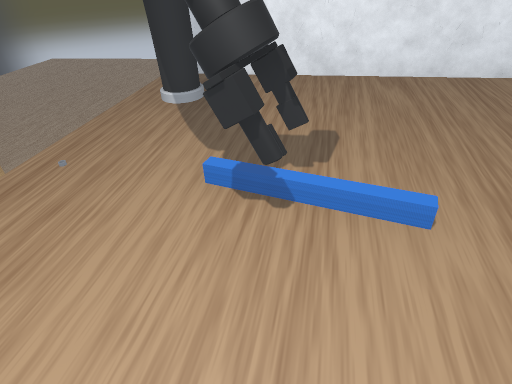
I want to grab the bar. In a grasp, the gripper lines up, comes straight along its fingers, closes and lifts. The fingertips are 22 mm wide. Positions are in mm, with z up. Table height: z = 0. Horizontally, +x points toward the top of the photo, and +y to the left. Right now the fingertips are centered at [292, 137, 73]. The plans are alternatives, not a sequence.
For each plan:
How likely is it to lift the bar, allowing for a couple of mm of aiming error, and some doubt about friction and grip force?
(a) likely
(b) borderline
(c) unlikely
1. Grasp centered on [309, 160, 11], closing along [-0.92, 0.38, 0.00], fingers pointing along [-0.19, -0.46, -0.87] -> a
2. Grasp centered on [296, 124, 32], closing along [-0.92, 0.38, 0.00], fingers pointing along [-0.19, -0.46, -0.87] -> b
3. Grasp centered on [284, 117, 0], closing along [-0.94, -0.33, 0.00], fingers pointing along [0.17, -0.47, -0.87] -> c
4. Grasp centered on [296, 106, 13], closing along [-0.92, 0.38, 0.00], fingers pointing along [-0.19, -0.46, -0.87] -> a
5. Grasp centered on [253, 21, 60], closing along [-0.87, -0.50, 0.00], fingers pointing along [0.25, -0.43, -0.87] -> c
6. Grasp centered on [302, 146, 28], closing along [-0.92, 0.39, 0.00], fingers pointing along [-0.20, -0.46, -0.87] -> a
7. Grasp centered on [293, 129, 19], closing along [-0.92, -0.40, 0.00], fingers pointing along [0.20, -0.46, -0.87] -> c
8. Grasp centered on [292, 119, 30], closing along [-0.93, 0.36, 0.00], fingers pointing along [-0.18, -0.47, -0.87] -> a
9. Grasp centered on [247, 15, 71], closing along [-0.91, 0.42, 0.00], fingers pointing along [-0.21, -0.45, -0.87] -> c
